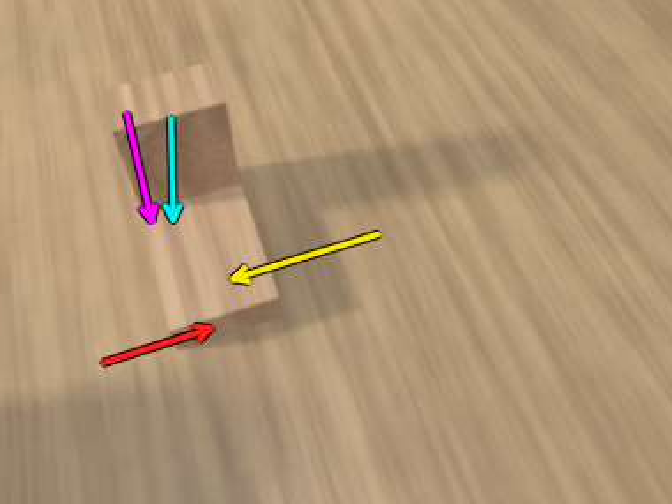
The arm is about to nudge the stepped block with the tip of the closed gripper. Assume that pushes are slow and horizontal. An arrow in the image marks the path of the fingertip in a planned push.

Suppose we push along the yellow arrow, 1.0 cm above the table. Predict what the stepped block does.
It slides, and turns clockwise by about 20° (seen from above).

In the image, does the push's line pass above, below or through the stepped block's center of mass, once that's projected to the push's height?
Below it

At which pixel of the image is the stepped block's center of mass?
(191, 195)

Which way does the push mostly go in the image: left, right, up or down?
left
